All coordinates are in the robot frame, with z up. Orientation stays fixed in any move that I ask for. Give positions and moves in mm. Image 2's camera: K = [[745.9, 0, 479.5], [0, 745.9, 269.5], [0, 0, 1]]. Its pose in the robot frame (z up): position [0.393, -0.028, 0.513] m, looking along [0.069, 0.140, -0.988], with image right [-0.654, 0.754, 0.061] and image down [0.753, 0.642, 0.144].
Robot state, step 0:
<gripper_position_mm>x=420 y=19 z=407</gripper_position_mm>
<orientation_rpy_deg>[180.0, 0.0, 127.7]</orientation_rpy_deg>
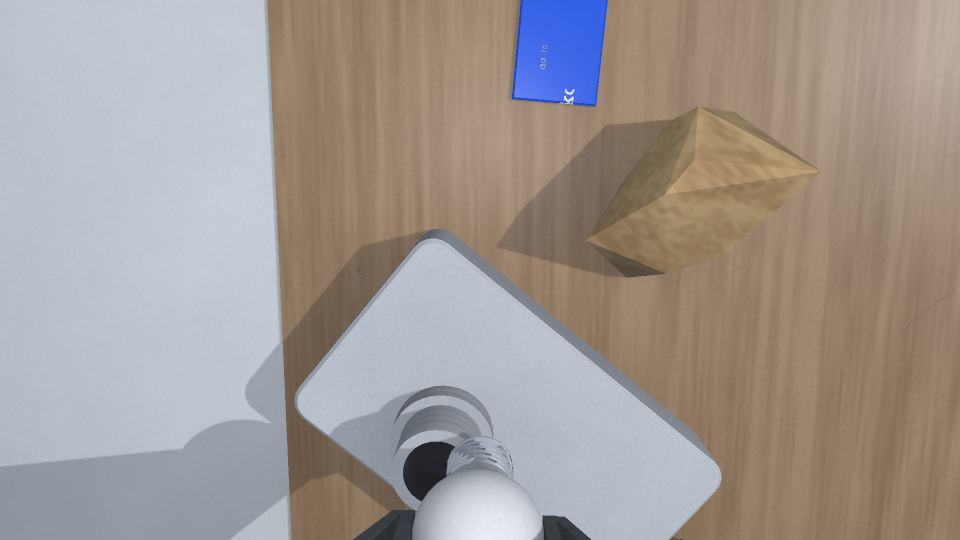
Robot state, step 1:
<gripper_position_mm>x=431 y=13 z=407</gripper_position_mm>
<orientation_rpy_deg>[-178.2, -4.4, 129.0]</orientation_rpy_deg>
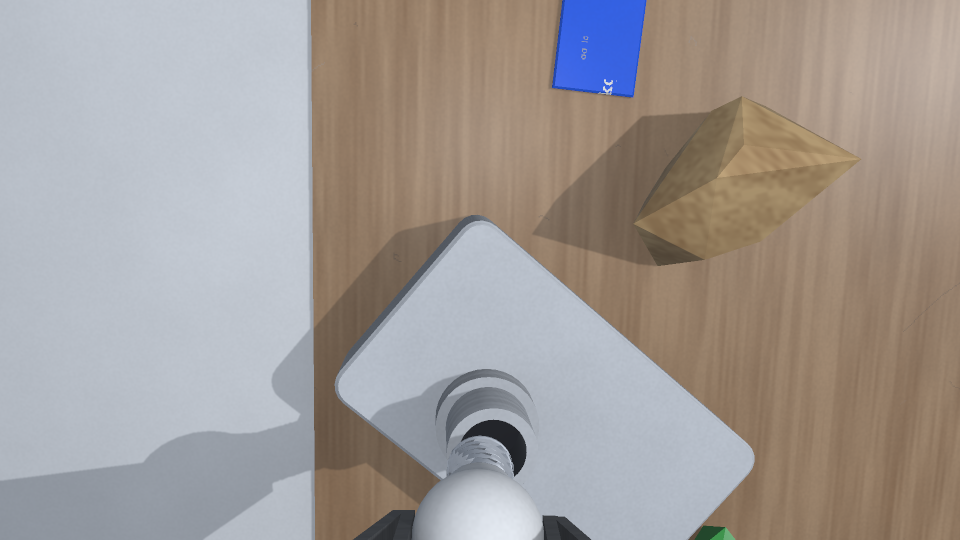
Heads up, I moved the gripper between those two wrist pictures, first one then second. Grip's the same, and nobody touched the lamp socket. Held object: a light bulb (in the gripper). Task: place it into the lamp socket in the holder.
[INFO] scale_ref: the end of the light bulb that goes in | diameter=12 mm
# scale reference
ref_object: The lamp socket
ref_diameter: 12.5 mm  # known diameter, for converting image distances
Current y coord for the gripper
13
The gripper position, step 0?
x=420 y=19 z=407
